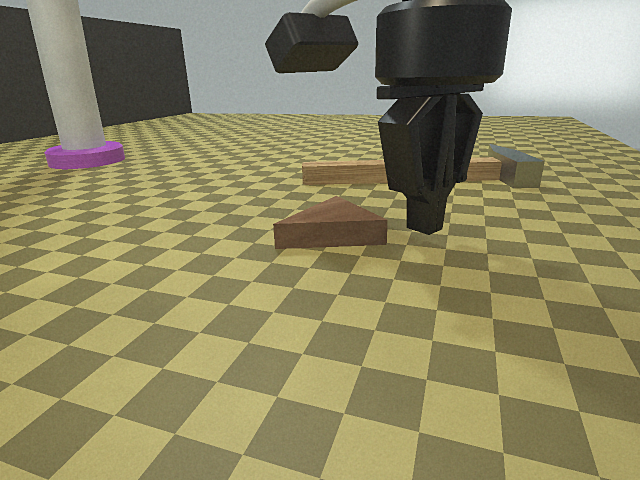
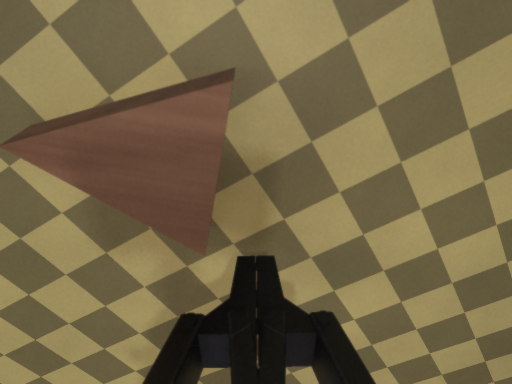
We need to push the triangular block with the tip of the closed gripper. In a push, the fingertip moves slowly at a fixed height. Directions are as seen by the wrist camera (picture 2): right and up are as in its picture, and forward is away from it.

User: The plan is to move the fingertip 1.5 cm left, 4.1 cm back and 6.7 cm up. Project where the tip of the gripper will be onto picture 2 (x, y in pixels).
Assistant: (201, 63)

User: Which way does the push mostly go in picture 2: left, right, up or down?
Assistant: up

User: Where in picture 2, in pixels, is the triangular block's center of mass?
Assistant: (154, 158)

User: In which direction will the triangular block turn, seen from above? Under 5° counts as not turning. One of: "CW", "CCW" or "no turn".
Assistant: CCW

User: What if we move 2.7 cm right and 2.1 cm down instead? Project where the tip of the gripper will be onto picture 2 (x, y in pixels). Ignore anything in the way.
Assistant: (324, 325)

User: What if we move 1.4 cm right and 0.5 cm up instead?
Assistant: (290, 259)
